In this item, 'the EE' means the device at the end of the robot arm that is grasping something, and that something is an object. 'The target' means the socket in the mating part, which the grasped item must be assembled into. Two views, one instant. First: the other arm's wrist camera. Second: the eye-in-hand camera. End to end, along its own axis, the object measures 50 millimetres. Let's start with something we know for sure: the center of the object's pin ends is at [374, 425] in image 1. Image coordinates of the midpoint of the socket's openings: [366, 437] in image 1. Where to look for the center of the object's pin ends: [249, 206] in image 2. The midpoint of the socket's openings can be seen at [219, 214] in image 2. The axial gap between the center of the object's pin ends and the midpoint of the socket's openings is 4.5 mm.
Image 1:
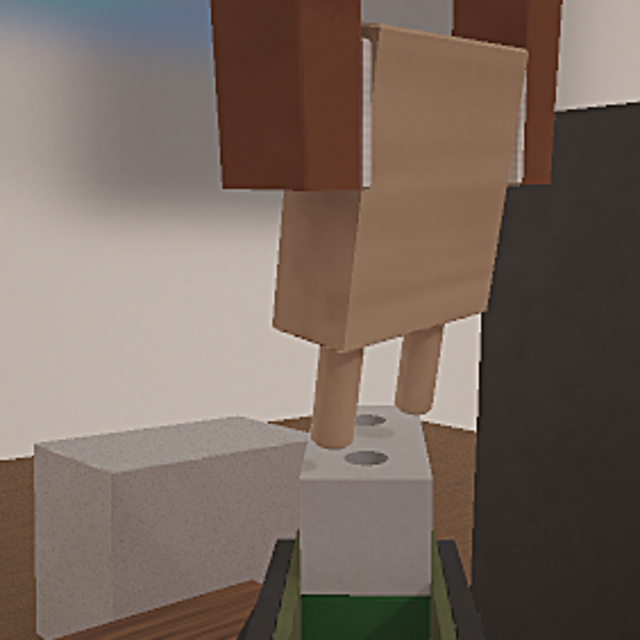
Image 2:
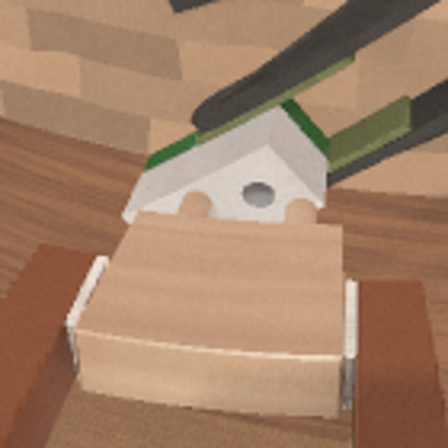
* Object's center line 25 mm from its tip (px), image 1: [397, 244]

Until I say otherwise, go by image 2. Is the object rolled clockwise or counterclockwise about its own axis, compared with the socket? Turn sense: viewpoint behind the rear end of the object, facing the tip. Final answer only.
Clockwise

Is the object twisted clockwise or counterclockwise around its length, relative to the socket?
Clockwise

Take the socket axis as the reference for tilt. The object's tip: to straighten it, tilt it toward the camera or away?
Toward, by 9°.
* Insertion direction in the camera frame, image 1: [0.00, 0.98, 0.20]

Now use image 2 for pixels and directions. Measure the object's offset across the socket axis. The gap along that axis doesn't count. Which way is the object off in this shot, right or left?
It's off to the right.

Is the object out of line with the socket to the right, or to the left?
right

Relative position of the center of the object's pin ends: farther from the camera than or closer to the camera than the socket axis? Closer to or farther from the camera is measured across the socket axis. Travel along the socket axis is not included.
Closer

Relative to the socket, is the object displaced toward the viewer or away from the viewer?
Toward the viewer
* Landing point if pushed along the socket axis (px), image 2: [252, 192]
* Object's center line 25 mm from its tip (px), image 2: [231, 279]
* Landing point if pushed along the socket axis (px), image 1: [374, 456]
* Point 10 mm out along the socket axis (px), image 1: [366, 371]
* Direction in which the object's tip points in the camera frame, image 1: [-0.11, 0.94, 0.31]
